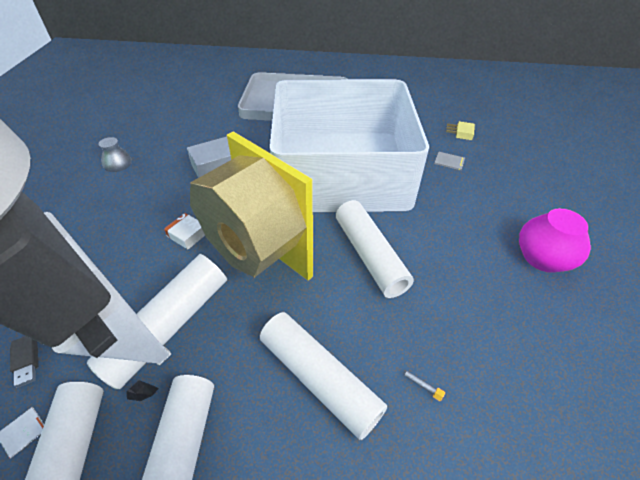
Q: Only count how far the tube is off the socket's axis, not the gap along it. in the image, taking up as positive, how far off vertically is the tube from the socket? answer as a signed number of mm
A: -7.9 mm
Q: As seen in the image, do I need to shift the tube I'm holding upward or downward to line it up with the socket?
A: upward
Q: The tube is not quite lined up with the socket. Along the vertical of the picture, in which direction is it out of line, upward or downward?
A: Downward
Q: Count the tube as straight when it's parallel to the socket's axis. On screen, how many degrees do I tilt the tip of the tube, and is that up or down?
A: 9°, down
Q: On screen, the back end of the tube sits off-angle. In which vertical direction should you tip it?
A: Up
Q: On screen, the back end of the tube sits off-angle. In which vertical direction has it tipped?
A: Down
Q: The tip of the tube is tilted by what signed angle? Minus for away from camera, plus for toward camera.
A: +7°
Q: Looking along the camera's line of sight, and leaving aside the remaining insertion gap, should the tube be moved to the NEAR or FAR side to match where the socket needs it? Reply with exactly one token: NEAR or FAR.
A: NEAR
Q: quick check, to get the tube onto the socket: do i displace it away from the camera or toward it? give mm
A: toward the camera, 10.0 mm
